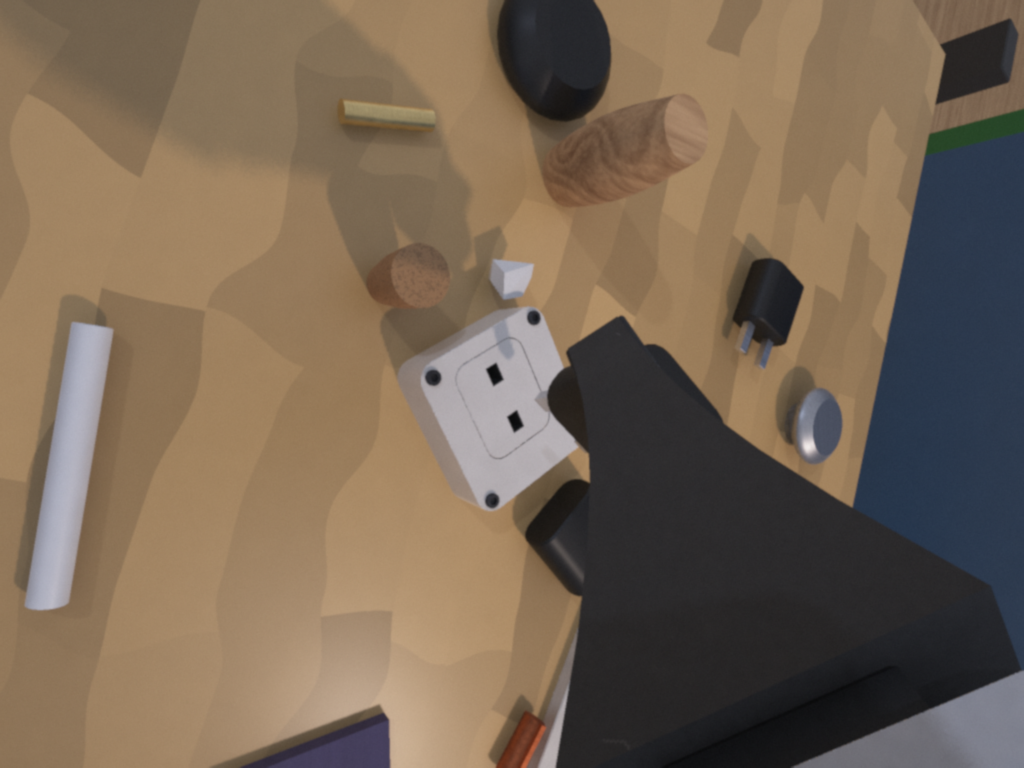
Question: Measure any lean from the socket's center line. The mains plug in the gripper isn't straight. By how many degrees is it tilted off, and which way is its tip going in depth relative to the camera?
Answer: 7°, tip away from the camera
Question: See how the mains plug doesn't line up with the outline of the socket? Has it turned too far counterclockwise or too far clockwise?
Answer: counterclockwise
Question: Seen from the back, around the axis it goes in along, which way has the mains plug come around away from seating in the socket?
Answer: Counterclockwise
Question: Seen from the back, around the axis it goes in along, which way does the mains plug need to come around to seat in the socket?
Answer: Clockwise
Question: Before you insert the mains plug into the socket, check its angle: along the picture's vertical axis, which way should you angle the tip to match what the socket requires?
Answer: Up
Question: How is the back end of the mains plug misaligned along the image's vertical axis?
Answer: Tilted up
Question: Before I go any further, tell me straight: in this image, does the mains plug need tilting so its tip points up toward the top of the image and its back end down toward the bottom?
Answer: Yes
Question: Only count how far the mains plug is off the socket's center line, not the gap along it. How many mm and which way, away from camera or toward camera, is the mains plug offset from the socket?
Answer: 4.3 mm away from the camera.
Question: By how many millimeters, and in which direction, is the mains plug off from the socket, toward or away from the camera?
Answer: 4.3 mm away from the camera
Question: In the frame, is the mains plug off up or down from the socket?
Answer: down
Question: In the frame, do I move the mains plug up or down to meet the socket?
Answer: up
